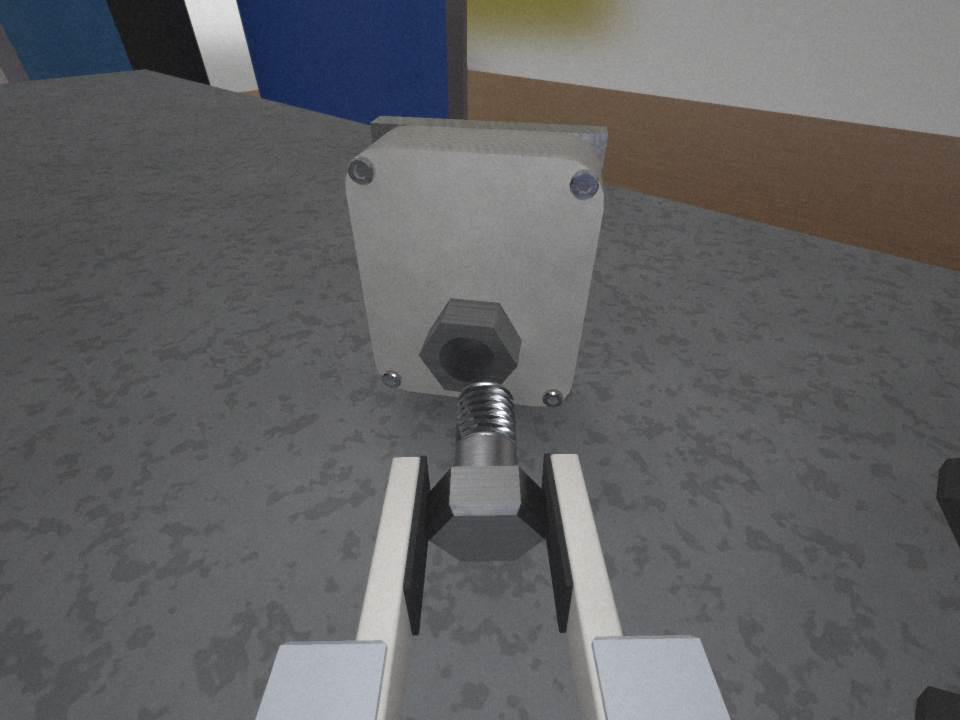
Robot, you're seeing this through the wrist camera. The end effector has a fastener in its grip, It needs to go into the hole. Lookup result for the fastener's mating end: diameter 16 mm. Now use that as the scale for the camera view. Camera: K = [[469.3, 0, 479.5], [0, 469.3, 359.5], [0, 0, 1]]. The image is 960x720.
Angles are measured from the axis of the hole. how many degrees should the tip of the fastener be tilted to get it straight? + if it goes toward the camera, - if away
-3.1°

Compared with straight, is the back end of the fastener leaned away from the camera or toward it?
Away from the camera

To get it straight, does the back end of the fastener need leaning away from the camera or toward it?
Toward the camera

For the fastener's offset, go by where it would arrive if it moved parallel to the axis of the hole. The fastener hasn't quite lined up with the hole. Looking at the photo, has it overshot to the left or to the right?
It has overshot to the right.

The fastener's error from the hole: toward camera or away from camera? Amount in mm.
Away from camera, 4.9 mm.

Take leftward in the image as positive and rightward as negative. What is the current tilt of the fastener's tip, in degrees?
9.9°

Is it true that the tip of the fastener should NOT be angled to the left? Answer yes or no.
yes

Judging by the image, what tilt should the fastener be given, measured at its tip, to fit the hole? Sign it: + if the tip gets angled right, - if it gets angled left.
9.9°
